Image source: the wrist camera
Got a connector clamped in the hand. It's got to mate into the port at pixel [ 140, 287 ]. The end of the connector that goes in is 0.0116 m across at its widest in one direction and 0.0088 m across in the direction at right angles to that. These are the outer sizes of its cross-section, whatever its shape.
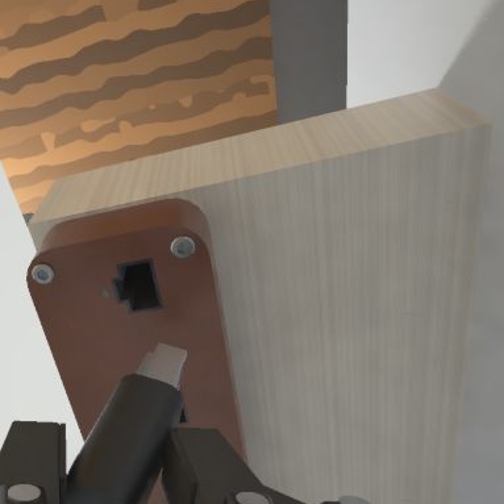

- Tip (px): [169, 365]
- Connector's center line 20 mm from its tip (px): [141, 422]
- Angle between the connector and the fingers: 33°
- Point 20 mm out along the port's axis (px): [132, 330]
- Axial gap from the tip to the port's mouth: 15.1 mm
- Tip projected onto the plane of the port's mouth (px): [172, 330]
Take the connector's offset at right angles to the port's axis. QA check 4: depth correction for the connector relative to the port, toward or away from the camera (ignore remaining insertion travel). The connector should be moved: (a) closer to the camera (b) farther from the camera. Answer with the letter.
a
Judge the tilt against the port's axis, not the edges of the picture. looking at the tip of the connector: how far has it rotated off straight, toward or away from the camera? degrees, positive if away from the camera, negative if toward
-5°
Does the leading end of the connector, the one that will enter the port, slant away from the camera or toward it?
toward
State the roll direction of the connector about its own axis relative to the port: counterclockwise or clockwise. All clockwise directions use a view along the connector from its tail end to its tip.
Clockwise
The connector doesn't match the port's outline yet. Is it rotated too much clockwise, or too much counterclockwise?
It's rotated too much clockwise.
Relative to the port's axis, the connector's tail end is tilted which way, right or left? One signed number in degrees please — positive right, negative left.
-14
